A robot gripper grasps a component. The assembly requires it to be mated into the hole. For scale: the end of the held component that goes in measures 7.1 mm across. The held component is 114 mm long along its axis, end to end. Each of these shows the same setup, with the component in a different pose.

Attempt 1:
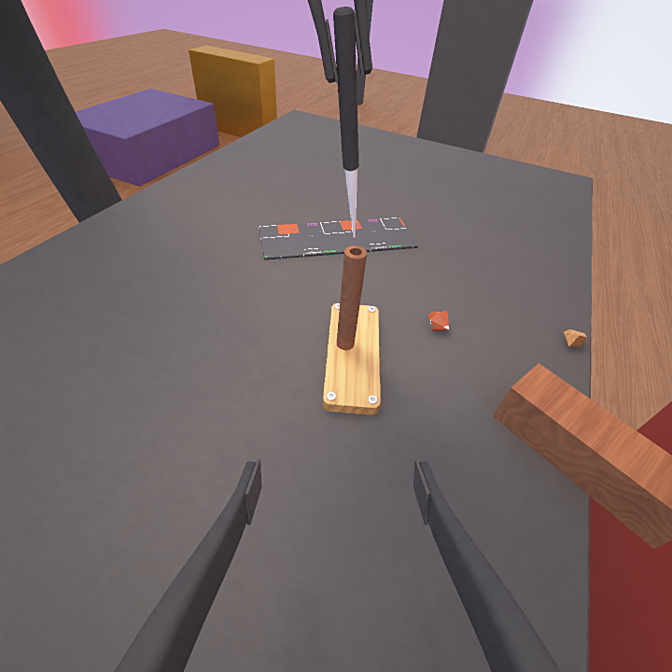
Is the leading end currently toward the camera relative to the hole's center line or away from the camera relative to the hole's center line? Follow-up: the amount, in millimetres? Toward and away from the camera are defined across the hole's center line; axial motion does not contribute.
12.2 mm away

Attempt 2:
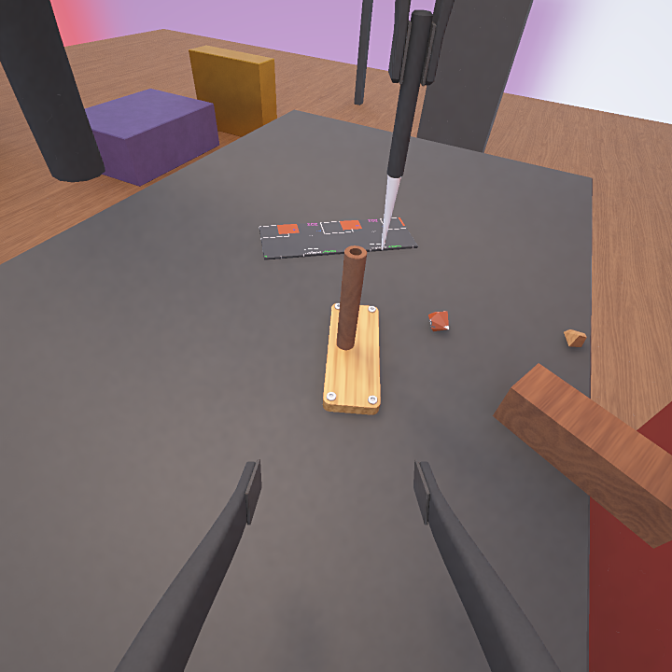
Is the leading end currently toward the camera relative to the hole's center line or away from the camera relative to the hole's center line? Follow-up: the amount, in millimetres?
2.5 mm away

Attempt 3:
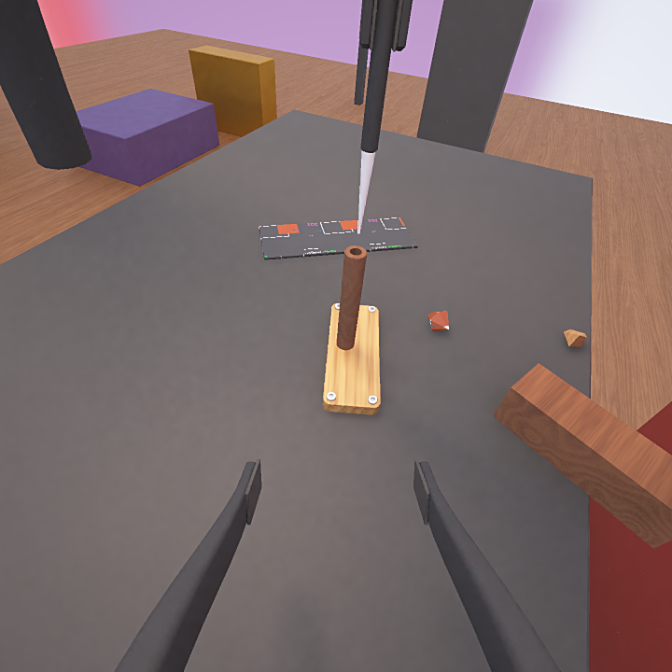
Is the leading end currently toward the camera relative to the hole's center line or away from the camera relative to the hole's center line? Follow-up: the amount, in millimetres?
1.5 mm toward
